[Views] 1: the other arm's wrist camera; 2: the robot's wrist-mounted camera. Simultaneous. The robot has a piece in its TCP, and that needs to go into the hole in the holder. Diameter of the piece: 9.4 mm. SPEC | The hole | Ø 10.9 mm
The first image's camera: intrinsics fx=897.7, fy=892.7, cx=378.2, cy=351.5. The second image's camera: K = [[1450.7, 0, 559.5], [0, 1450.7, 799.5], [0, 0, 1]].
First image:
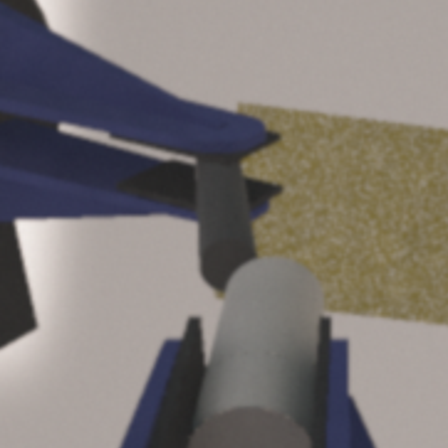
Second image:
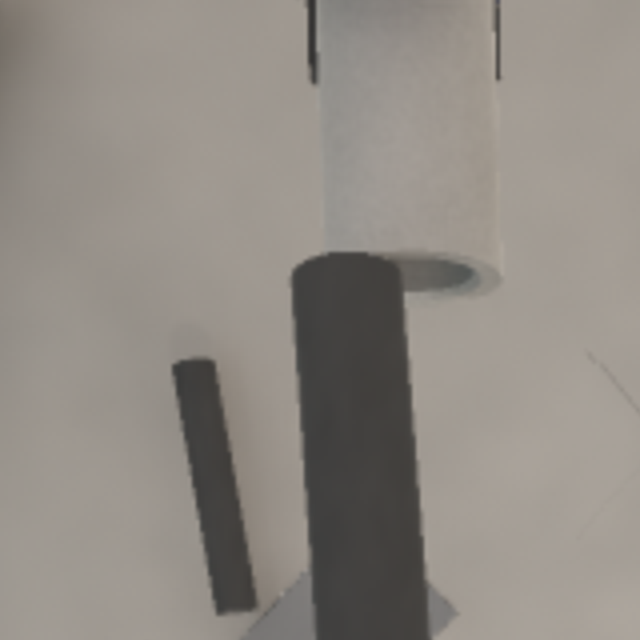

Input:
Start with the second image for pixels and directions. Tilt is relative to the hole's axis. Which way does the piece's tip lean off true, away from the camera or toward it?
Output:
Away
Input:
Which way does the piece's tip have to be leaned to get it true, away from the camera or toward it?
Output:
Toward
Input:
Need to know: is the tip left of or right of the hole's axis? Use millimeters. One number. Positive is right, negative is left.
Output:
-5.8
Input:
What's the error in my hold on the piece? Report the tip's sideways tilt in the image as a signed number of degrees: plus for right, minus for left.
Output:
-2°
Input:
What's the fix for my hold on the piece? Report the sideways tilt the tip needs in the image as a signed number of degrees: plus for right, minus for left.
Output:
2°
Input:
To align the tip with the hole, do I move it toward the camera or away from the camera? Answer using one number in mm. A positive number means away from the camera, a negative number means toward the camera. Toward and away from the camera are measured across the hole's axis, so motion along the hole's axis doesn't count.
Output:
+6.6
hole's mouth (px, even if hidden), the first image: (275, 300)
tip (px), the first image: (229, 266)
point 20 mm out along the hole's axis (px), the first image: (283, 245)
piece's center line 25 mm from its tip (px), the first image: (223, 211)
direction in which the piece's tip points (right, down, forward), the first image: [0.18, 0.48, -0.86]
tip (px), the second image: (346, 279)
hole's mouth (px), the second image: (413, 280)
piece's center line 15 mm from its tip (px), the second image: (359, 450)
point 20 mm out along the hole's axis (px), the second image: (420, 506)
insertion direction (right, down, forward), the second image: [-0.03, -1.00, -0.04]
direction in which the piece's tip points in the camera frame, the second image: [-0.09, -0.99, 0.11]
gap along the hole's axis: 2.0 mm
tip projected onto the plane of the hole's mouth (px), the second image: (345, 254)
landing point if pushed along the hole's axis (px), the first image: (227, 272)
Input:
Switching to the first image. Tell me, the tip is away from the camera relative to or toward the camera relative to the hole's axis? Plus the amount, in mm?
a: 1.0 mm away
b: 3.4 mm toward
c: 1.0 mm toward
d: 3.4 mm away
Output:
b
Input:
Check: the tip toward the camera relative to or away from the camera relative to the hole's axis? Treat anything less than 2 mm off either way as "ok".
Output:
toward
